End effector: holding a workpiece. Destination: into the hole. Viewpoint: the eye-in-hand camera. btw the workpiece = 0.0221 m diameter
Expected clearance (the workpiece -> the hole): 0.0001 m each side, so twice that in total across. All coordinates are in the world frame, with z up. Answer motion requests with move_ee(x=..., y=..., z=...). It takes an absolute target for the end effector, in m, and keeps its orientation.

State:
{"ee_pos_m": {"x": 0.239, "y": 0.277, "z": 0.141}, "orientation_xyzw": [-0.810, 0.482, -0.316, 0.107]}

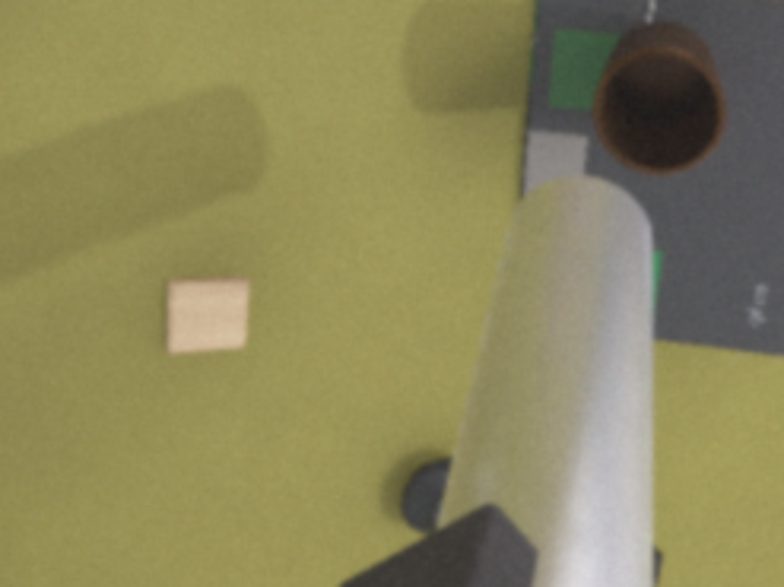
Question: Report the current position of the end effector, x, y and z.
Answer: {"x": 0.239, "y": 0.277, "z": 0.141}
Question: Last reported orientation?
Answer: [-0.810, 0.482, -0.316, 0.107]
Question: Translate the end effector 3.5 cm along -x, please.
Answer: move_ee(x=0.204, y=0.277, z=0.141)
